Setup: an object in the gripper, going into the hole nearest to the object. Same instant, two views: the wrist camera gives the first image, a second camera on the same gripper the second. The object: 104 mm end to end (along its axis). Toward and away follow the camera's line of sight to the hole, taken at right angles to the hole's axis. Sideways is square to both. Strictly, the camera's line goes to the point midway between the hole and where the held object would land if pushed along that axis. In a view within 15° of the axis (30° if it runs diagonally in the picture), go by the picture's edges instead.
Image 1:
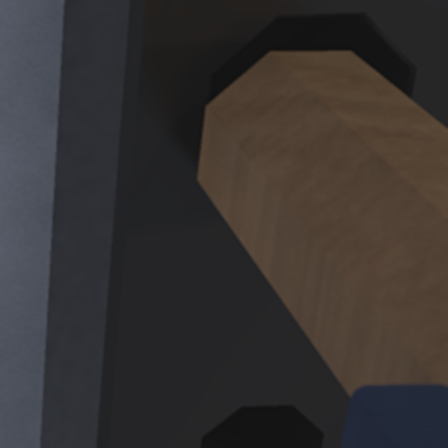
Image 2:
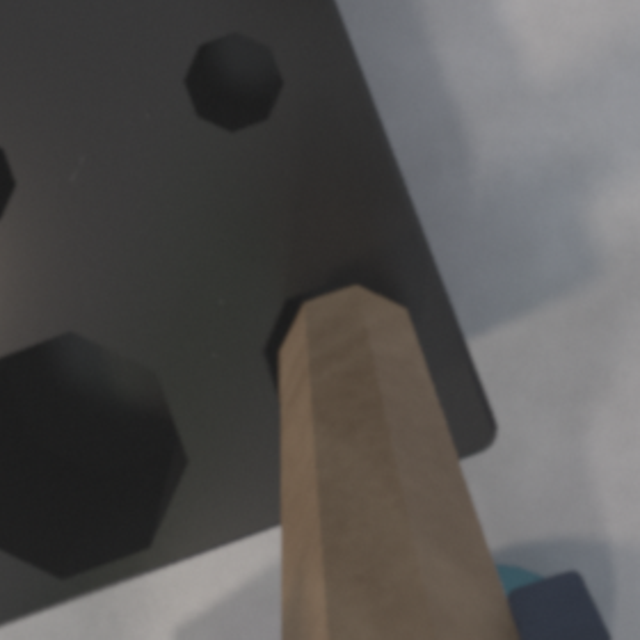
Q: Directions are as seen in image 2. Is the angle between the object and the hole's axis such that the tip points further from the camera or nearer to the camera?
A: Nearer

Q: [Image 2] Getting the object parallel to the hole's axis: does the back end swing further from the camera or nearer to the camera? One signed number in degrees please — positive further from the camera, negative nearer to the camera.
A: -2

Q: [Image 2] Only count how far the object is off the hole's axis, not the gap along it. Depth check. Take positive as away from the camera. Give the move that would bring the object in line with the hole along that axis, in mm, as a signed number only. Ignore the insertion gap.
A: +2.8

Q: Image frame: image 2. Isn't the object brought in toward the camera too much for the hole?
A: Yes

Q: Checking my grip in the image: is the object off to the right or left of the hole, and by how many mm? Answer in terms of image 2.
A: Right, 3.4 mm

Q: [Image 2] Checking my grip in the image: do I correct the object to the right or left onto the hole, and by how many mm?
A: Left, 3.4 mm

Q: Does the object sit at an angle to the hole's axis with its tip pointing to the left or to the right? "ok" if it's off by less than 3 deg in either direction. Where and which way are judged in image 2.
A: ok
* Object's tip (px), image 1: (297, 142)
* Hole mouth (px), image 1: (307, 111)
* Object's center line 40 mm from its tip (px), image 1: (408, 262)
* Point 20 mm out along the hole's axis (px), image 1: (356, 165)
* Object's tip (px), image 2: (352, 356)
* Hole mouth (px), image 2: (336, 355)
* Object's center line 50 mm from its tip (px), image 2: (380, 517)
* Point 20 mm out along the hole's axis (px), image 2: (342, 401)
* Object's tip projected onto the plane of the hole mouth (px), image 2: (349, 341)
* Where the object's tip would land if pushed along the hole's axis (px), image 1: (280, 123)

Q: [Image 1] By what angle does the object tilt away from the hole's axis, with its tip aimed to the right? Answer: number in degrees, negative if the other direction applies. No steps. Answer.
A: -2

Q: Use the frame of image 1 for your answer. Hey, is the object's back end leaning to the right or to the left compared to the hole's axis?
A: Right
